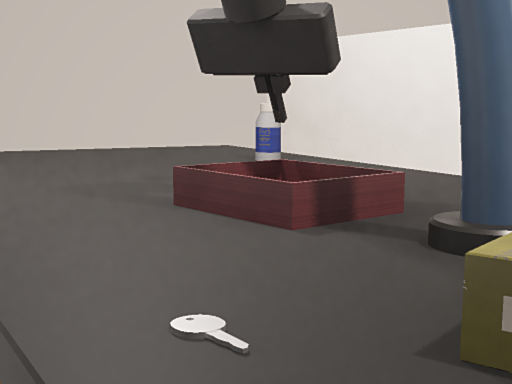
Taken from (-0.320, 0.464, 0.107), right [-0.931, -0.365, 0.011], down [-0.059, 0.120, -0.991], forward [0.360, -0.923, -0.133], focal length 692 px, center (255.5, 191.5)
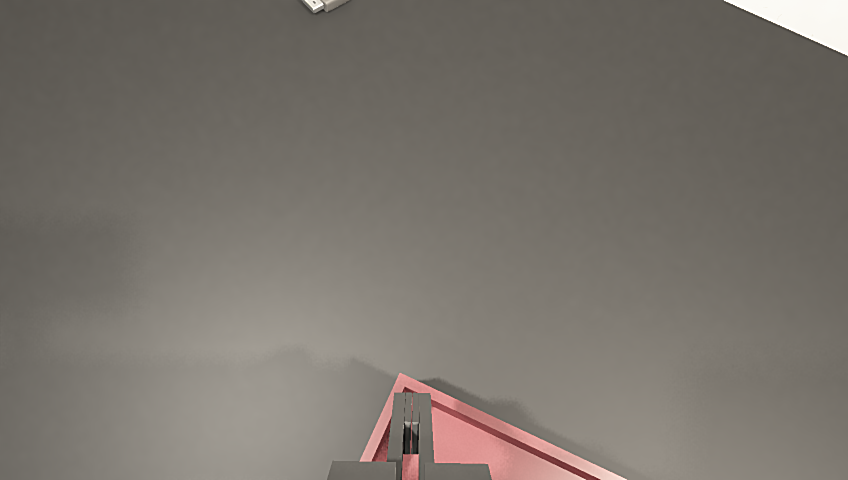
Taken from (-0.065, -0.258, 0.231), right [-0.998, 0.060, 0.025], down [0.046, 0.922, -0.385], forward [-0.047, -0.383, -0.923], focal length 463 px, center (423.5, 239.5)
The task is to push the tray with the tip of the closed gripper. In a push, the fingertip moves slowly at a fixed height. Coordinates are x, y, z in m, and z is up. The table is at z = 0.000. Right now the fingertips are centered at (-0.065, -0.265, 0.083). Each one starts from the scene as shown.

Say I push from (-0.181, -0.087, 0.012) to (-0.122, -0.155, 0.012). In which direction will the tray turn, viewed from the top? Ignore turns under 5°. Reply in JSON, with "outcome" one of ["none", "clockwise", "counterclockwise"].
{"outcome": "none"}

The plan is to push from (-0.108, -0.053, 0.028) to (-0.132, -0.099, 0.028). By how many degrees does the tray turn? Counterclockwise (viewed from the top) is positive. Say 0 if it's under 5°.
9

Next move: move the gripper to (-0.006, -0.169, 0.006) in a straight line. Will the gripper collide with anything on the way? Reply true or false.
true
